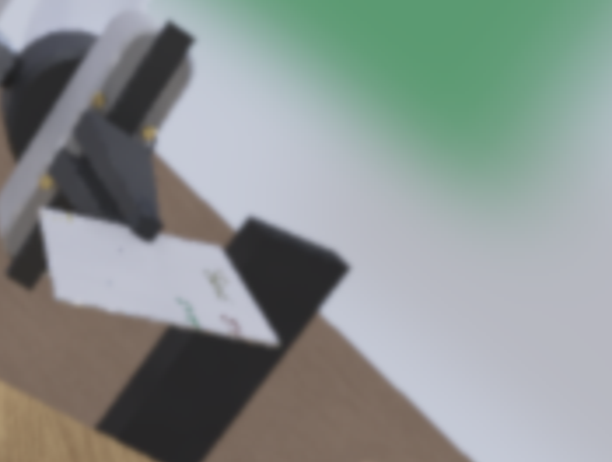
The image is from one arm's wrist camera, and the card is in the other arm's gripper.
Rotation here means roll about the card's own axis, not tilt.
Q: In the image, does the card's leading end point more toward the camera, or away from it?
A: Toward

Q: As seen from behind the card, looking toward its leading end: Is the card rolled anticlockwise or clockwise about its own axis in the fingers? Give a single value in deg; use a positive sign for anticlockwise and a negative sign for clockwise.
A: -20

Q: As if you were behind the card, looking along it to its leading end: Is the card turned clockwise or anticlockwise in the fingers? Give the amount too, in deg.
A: Clockwise, 20°

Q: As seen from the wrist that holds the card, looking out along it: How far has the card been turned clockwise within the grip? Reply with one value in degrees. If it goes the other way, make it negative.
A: 20

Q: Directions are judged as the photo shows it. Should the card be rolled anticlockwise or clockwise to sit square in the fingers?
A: Clockwise
